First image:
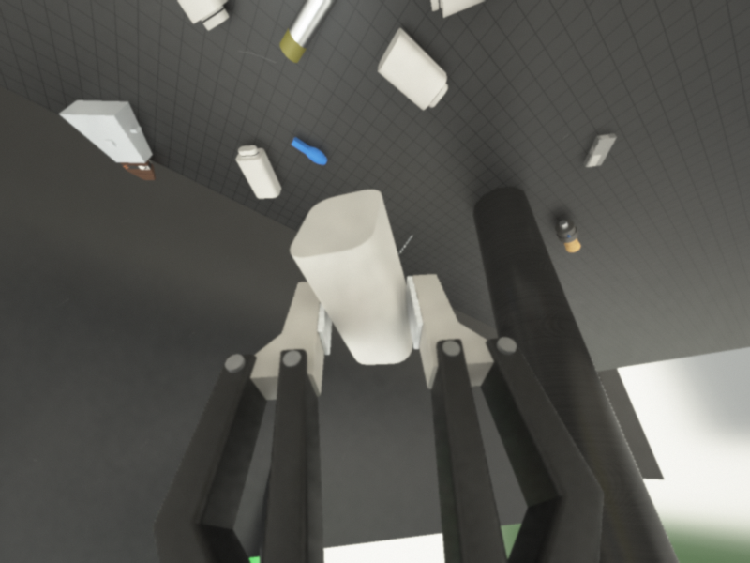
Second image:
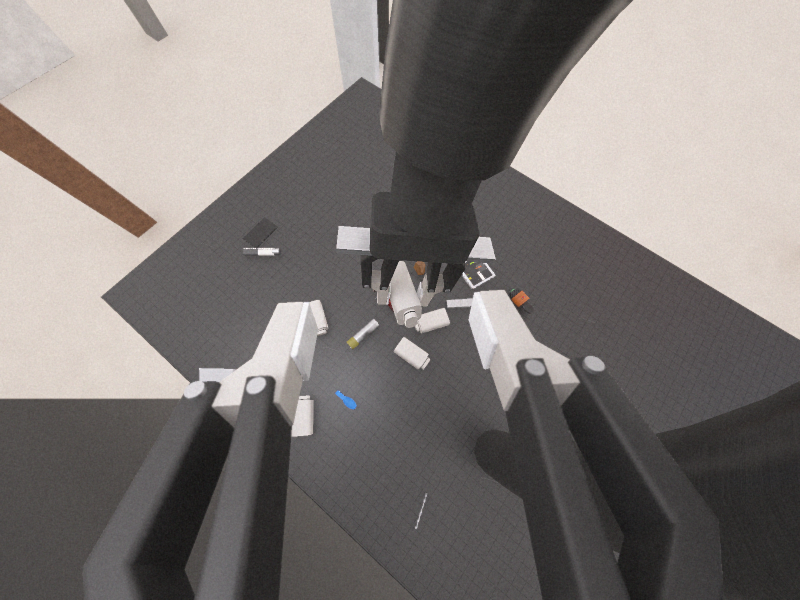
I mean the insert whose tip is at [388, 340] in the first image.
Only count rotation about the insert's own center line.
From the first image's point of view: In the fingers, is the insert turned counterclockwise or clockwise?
Clockwise

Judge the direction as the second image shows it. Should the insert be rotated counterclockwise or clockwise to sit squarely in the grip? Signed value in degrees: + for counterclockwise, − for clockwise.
-10

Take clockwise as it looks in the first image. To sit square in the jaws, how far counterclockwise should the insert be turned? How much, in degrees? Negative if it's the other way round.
10

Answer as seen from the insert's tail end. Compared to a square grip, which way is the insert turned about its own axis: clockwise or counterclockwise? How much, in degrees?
Clockwise, 10°
